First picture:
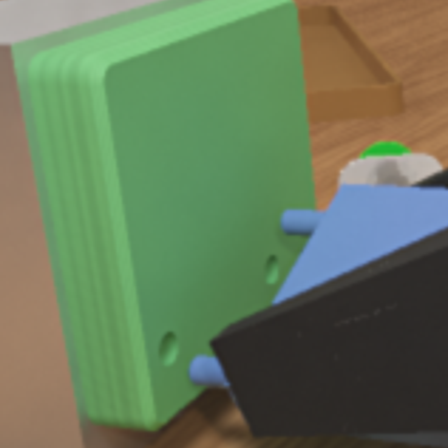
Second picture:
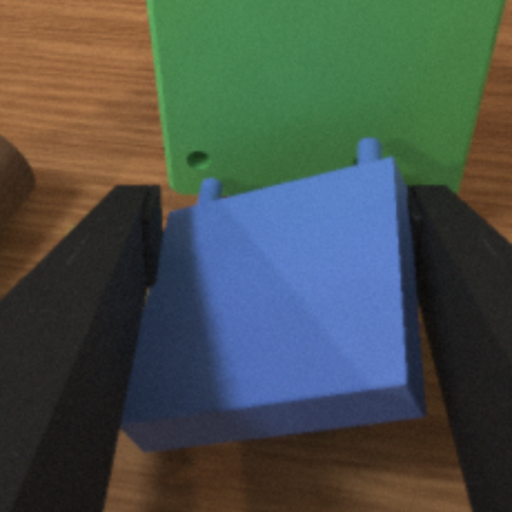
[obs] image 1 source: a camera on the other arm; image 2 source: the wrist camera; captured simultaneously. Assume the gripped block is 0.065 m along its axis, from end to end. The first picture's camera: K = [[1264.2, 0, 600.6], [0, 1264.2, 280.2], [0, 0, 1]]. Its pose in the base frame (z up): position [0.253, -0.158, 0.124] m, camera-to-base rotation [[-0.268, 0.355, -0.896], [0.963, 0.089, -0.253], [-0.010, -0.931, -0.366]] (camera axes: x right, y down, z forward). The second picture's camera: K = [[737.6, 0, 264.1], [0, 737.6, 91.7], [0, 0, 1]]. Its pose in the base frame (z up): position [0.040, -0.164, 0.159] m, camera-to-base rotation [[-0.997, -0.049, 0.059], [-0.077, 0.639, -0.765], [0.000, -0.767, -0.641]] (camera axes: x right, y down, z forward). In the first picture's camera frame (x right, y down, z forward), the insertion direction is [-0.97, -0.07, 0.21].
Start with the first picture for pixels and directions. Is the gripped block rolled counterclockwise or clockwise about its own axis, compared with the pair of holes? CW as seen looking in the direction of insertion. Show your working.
Across its leading end, its midline runs from (189, 380) to (291, 213)
Matched to the pair of holes, that would run from (175, 338) to (301, 252)
So it's rolled about 24° counterclockwise
So: Counterclockwise

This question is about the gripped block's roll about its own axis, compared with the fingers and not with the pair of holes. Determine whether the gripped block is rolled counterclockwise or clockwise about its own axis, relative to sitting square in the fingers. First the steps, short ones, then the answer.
Across its leading end, its midline runs from (189, 380) to (291, 213)
Square in the fingers, that would run from (175, 338) to (301, 252)
So it's rolled about 24° counterclockwise
So: Counterclockwise

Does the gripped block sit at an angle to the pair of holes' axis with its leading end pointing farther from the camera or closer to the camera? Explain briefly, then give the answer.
Leading end at (243, 292)
10 mm back along its center line: (287, 295)
If it were straight, that would be at (289, 295)
The difference has a component of 1.5 px closer to the camera
At about 2.26 px/mm, that's 1.5 / 2.26 = 0.7 mm
Its back end leans asin(0.7 / 10) = 4° that way, so its leading end points farther from the camera
So: Farther
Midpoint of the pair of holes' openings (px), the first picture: (224, 306)
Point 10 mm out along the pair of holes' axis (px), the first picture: (269, 310)
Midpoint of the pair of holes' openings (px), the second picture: (281, 162)
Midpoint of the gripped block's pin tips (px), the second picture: (288, 165)
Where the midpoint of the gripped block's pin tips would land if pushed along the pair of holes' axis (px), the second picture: (288, 154)
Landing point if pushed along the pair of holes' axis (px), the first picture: (226, 290)

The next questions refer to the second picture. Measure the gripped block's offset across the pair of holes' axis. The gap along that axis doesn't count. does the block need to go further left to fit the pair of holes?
yes

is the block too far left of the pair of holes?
no
